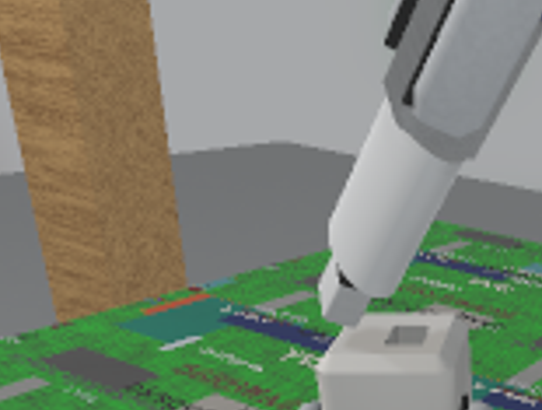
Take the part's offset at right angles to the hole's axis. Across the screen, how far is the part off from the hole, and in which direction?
7.9 mm to the left
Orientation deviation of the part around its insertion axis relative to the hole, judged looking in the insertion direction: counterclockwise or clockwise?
counterclockwise
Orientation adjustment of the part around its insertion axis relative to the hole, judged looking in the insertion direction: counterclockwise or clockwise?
clockwise
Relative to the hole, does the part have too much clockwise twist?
No.
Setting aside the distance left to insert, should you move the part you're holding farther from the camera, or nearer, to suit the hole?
Nearer
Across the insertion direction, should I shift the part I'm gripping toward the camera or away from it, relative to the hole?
I should shift it toward the camera.
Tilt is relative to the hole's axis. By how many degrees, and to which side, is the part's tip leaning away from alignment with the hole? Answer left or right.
28 degrees, left
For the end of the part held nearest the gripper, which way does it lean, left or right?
right
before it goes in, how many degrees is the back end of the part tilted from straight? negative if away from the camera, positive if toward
+19°
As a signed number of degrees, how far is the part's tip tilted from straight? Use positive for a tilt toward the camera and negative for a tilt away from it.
-19°
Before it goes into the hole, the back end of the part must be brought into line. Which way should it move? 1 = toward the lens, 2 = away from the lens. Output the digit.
2
